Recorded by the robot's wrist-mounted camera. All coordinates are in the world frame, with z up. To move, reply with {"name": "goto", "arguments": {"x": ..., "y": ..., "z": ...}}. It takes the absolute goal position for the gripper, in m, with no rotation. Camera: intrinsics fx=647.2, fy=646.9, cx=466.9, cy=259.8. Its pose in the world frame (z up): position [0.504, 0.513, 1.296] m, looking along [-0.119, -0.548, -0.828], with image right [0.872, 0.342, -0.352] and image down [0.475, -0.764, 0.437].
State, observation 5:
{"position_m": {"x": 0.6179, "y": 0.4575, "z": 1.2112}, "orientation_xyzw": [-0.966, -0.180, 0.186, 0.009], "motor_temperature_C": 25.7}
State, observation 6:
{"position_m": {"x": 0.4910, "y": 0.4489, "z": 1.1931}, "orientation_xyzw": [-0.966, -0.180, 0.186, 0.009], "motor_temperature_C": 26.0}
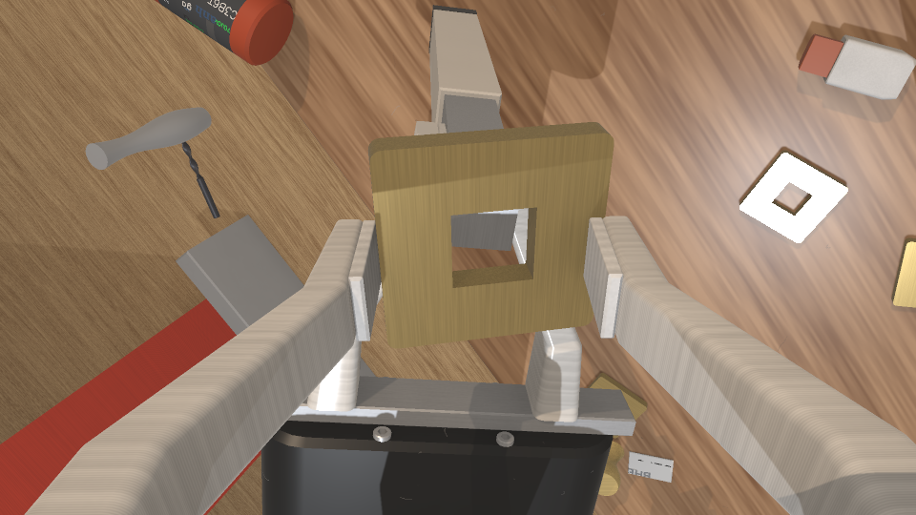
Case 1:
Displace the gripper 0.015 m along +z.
{"name": "goto", "arguments": {"x": 0.4910, "y": 0.4489, "z": 1.2081}}
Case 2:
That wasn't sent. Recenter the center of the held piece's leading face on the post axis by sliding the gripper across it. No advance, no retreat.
{"name": "goto", "arguments": {"x": 0.4919, "y": 0.4461, "z": 1.1929}}
